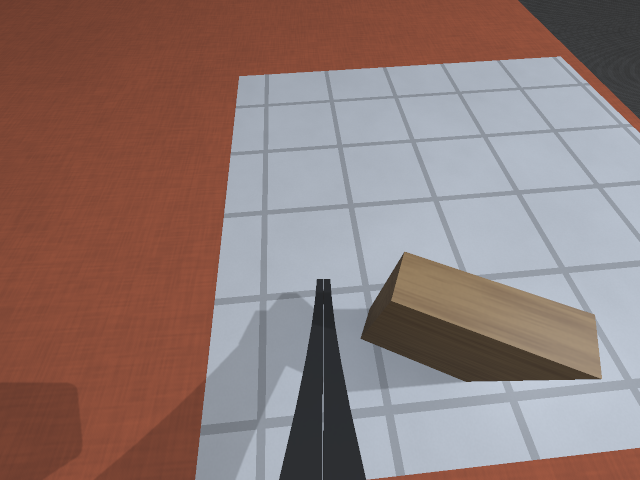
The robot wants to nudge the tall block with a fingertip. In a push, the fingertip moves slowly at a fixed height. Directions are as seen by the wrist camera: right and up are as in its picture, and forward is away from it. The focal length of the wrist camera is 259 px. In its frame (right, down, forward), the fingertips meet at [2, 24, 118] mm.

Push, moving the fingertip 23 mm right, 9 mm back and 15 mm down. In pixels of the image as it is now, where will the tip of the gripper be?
[379, 331]

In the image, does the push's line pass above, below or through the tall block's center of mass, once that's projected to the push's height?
Below it

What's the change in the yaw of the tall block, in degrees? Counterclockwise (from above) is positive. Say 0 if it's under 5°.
14

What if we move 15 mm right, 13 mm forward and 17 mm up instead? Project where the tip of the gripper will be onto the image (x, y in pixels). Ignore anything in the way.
[353, 252]
